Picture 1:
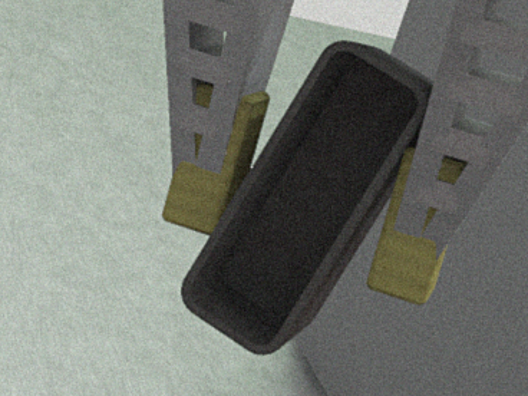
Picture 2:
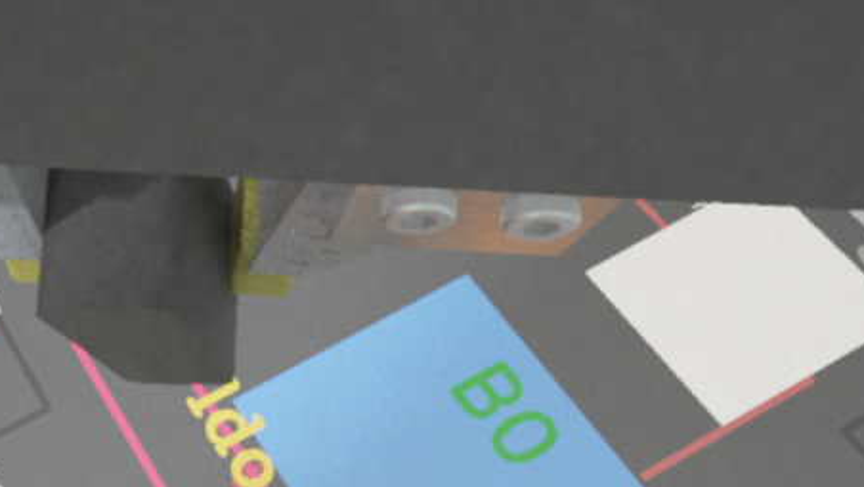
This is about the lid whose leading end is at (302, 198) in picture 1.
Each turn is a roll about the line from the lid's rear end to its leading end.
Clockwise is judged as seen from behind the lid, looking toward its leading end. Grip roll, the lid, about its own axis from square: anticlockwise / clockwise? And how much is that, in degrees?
Anticlockwise, 15°
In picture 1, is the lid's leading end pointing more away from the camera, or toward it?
Toward
